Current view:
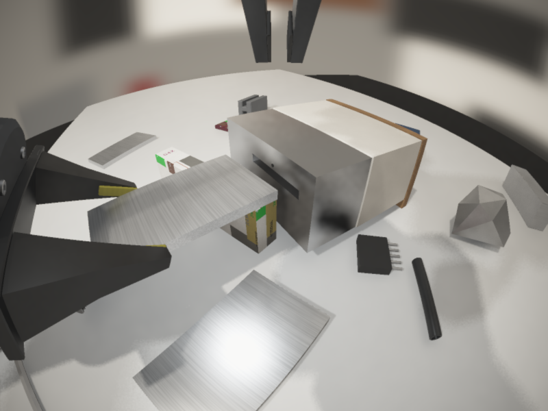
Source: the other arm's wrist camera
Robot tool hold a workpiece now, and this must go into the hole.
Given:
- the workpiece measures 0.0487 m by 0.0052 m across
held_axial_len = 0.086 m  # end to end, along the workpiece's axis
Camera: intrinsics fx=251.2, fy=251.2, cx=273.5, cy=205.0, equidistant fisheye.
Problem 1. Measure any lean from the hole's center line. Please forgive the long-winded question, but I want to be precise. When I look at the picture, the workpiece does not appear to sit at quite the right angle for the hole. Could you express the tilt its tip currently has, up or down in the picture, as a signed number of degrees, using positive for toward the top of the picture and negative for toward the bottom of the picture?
+4°
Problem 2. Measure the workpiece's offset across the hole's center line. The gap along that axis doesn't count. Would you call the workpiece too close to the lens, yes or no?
Yes
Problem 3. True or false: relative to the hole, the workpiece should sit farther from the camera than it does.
True
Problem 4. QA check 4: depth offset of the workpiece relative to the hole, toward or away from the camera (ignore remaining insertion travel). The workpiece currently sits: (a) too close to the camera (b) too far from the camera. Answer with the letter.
a
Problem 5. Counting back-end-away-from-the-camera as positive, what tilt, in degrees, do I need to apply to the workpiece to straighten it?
5 degrees
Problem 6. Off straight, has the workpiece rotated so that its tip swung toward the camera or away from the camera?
Away from the camera
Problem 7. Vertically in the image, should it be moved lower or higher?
Lower
